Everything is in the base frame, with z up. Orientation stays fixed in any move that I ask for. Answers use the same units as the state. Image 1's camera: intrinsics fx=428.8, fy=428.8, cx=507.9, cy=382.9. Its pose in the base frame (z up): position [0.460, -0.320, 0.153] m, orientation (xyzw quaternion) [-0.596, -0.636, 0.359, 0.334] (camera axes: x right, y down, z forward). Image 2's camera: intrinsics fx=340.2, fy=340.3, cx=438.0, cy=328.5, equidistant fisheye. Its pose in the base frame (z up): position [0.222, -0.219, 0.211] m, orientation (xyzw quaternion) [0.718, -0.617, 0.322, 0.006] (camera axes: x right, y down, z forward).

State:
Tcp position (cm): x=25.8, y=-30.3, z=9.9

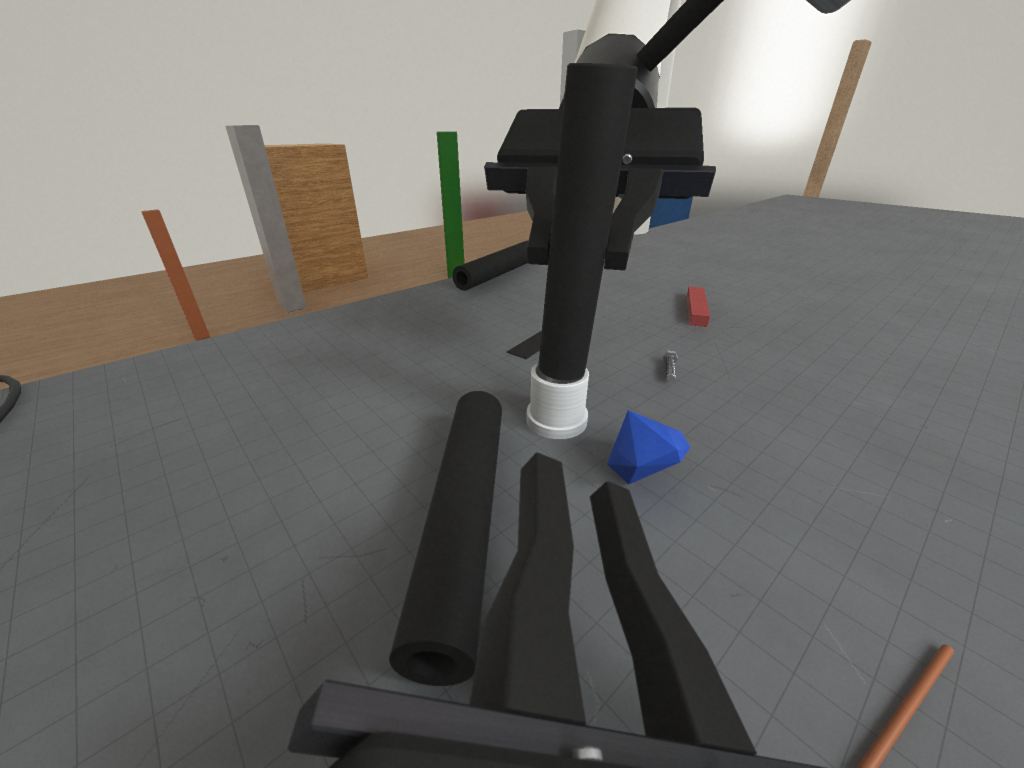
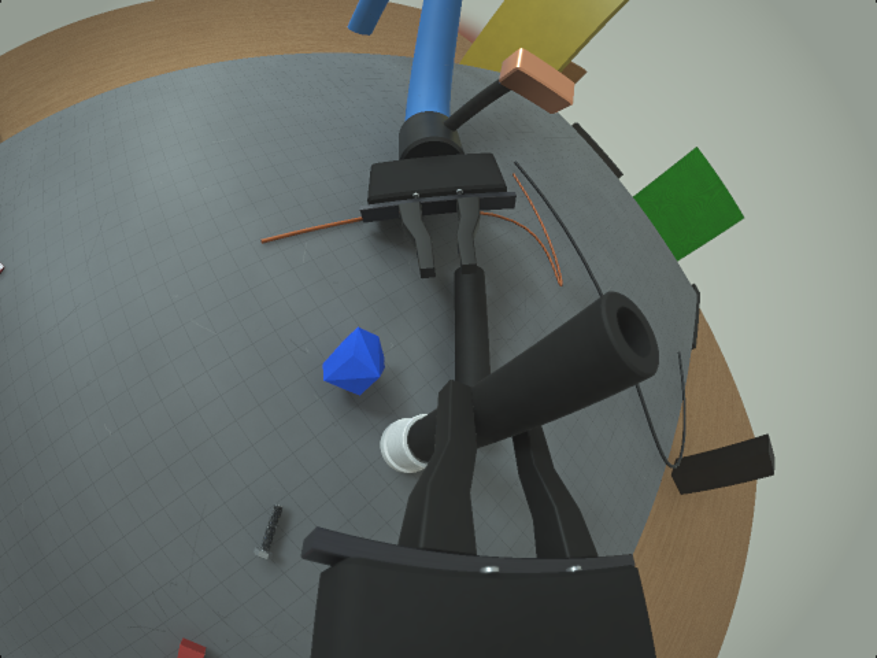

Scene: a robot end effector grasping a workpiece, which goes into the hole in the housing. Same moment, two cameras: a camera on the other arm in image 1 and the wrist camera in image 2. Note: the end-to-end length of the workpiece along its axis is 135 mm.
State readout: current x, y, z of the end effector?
x=25.8, y=-30.3, z=9.9
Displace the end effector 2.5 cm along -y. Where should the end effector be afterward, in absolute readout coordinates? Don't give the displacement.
x=25.8, y=-32.8, z=9.9
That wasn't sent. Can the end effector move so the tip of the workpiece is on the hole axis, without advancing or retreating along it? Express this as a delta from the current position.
x=0.0, y=-0.1, z=0.0
